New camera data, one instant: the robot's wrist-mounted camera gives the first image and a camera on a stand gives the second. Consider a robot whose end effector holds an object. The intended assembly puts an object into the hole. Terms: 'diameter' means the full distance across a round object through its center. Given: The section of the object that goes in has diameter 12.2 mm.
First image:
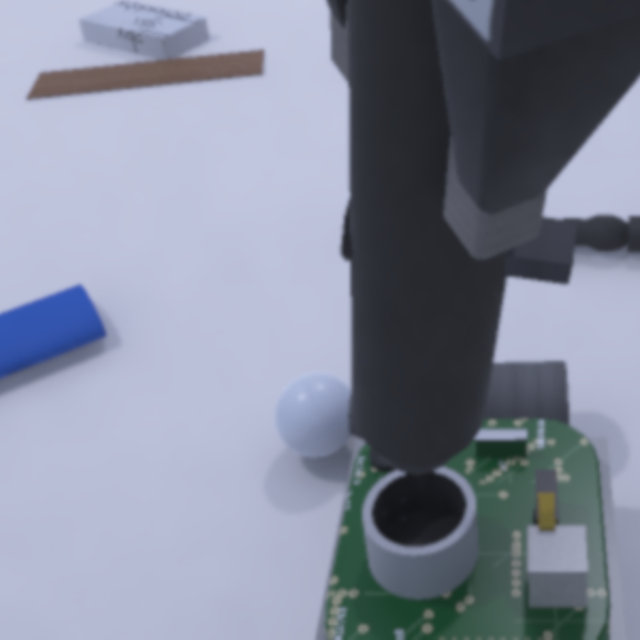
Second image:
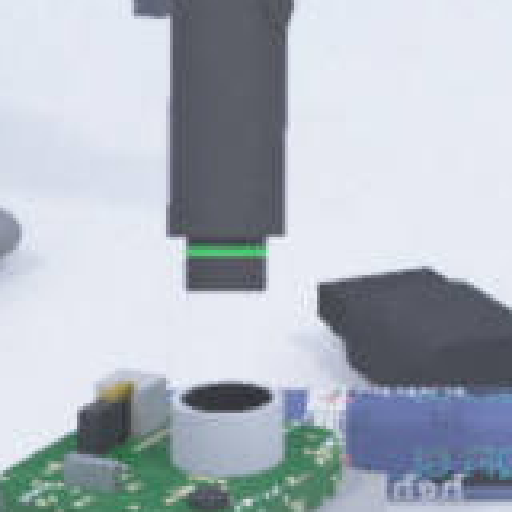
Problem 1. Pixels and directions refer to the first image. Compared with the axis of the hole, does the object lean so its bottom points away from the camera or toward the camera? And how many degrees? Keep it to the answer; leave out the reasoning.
Away, 17 degrees
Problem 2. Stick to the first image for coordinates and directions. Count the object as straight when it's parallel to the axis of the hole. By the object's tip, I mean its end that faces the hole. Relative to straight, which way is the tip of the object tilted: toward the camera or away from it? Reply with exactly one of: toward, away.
away
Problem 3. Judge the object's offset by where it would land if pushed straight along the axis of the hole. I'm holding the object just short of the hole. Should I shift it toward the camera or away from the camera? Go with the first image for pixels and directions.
I should shift it away from the camera.
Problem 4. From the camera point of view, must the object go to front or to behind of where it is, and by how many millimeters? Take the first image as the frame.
To behind, 1.5 mm
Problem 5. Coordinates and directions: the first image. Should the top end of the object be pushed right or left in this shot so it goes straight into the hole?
Left.
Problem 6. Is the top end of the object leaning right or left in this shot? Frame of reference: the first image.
Right.
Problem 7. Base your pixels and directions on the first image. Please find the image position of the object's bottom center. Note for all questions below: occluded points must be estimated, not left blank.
[416, 434]
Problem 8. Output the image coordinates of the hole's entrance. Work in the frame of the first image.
[419, 507]
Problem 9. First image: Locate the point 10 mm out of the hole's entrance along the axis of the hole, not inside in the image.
[414, 457]
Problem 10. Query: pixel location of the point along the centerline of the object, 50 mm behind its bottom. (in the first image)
[435, 187]
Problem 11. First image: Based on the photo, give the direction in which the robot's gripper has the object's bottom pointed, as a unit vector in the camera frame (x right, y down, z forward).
[-0.10, 0.72, 0.69]
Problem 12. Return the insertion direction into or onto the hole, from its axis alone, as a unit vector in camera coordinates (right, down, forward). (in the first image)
[0.03, 0.89, 0.46]
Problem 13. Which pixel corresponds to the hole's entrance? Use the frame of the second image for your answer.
[227, 397]
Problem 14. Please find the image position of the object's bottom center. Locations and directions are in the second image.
[225, 292]
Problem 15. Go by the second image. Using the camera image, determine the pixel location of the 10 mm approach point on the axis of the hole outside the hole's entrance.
[226, 332]
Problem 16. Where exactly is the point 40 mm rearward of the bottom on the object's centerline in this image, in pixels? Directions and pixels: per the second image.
[229, 20]
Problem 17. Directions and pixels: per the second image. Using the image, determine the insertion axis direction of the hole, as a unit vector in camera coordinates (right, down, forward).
[-0.01, 0.99, 0.14]
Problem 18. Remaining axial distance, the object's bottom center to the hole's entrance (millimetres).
15.6 mm
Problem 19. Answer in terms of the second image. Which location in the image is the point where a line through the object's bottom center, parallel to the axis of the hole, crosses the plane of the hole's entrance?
[226, 394]
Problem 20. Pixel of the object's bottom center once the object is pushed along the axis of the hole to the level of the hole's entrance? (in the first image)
[424, 515]
